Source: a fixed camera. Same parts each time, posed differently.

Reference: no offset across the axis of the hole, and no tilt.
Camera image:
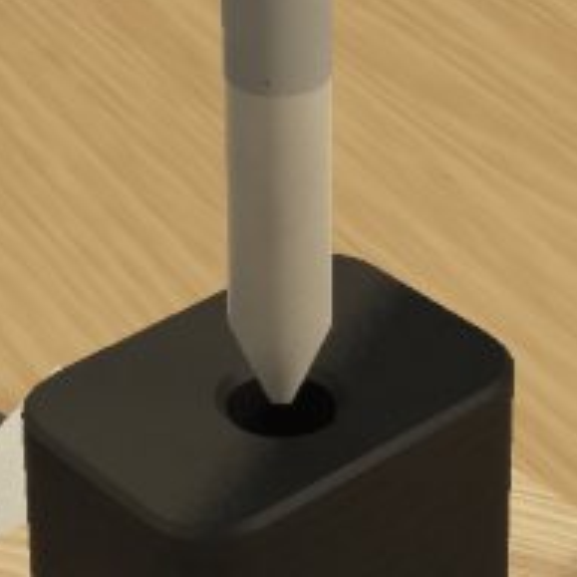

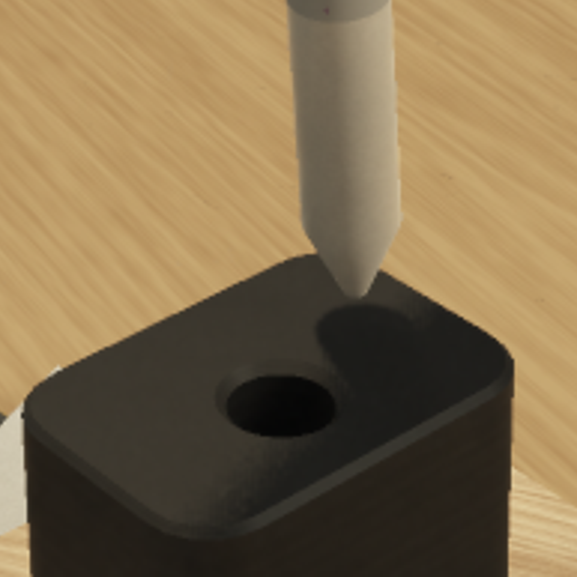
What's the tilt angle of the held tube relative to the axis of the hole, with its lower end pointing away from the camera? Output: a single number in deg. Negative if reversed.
6
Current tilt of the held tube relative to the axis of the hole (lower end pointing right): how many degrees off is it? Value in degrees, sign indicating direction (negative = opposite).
3
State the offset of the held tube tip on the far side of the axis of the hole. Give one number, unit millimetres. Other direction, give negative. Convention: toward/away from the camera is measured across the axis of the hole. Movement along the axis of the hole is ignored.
19.5
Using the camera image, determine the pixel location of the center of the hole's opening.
(280, 397)

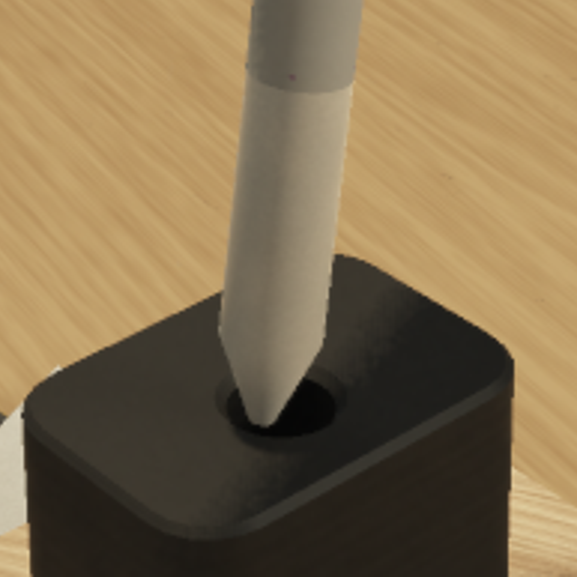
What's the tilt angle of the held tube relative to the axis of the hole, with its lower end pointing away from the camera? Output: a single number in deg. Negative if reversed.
-7
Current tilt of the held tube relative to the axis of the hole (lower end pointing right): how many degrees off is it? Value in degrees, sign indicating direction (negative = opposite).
-6
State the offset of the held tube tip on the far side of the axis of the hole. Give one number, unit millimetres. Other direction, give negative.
-6.0
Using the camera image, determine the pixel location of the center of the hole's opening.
(280, 397)

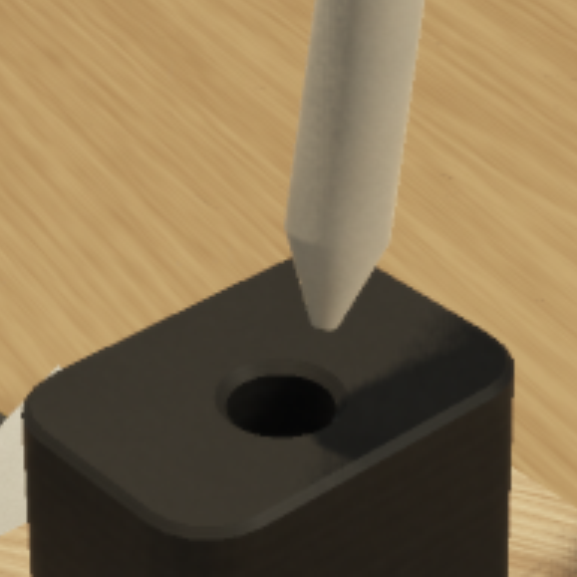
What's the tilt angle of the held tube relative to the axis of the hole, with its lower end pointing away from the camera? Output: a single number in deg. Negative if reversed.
-16
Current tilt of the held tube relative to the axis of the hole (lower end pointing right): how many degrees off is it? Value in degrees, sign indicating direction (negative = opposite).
-8
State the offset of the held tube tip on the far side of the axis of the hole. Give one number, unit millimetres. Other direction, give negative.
-8.0
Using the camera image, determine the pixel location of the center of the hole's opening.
(280, 397)

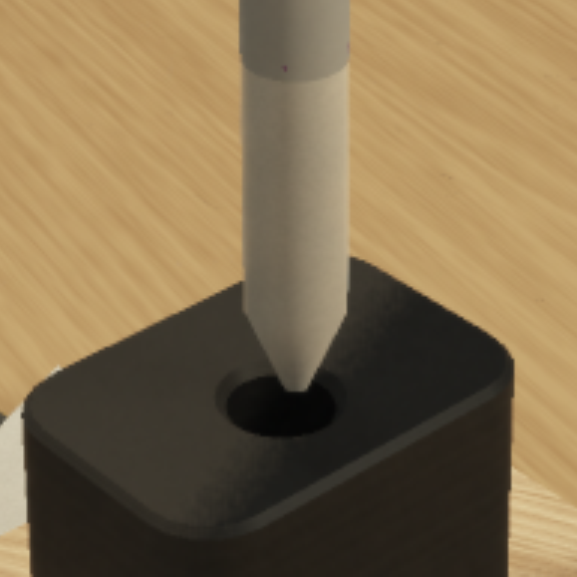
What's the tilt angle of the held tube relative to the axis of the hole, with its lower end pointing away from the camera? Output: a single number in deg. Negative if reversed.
-1
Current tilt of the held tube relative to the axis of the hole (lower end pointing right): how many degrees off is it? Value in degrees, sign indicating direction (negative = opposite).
0
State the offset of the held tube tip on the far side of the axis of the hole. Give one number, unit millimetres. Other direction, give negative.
0.9
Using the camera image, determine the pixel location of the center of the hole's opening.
(280, 397)

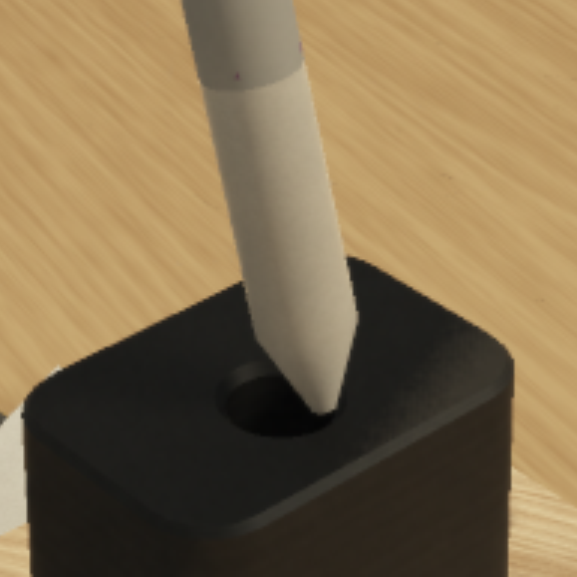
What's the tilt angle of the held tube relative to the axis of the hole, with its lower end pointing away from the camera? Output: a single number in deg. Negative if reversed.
-6
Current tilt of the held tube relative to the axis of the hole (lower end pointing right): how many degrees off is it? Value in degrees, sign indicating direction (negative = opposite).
11
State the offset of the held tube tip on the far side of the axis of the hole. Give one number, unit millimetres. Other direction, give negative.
-2.8
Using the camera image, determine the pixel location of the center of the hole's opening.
(280, 397)
